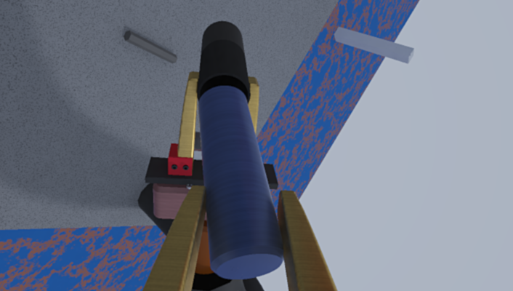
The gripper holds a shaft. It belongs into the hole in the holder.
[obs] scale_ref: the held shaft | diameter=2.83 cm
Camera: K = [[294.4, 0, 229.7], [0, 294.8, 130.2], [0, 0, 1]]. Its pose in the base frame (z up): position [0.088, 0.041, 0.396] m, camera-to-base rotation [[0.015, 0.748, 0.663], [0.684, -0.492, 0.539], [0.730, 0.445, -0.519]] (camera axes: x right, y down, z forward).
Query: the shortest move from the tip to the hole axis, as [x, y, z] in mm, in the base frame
[-1.8, 0.8, 0.8]

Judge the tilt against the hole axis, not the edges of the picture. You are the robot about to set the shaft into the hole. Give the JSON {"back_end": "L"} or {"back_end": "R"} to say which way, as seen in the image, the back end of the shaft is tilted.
{"back_end": "R"}

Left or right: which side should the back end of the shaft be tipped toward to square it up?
Left

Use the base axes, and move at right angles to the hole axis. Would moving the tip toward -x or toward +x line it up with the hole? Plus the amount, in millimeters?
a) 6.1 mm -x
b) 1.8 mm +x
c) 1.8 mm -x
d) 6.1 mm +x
c

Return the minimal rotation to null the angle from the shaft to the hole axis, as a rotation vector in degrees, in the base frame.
[5, -3, -3]

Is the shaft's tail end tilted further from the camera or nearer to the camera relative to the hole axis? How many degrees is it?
5 degrees further

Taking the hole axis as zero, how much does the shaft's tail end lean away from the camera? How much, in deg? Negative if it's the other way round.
5

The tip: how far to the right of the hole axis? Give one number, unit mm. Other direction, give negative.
-1.1

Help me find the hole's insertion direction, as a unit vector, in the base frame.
[0.00, 0.71, -0.71]

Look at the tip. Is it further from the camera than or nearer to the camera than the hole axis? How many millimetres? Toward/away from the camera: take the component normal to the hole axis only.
1.8 mm further

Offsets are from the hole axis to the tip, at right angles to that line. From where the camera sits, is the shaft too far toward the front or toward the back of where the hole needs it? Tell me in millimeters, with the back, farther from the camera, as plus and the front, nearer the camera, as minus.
+1.8 mm
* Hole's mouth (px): [223, 96]
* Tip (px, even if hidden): [222, 103]
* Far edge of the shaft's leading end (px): [222, 118]
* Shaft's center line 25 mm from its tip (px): [227, 134]
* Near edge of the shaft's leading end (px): [222, 86]
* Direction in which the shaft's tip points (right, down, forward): [-0.13, -0.71, 0.69]
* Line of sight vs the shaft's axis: 41 degrees
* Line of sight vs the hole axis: 35 degrees
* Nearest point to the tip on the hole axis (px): [224, 100]
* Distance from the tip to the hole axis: 2.1 mm
